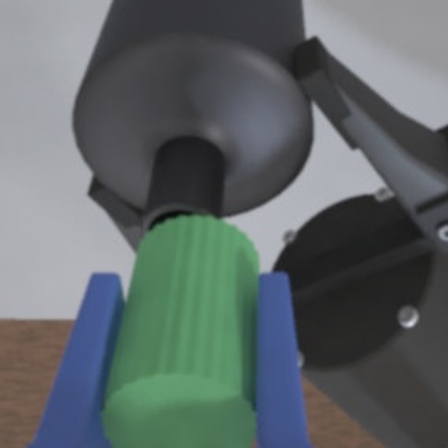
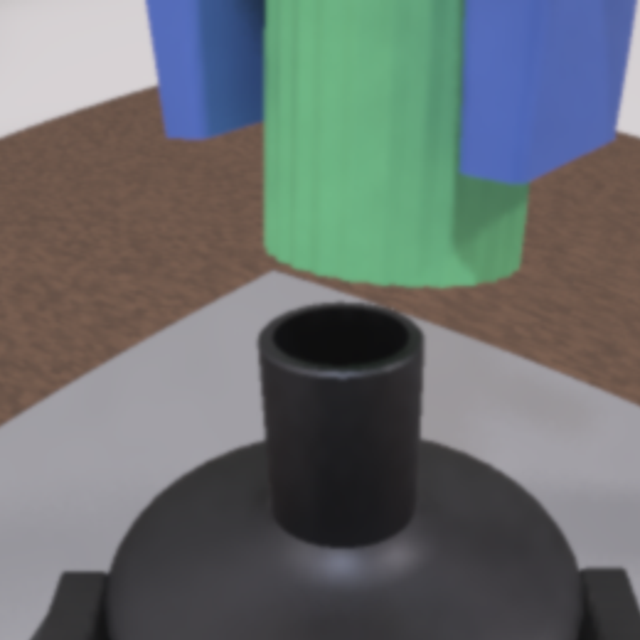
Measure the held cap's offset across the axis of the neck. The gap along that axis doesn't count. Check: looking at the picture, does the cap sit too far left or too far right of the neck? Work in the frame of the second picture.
Too far right
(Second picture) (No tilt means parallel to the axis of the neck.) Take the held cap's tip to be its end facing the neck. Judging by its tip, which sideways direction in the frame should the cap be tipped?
Right
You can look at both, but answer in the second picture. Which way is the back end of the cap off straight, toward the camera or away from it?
Away from the camera, by 5°.
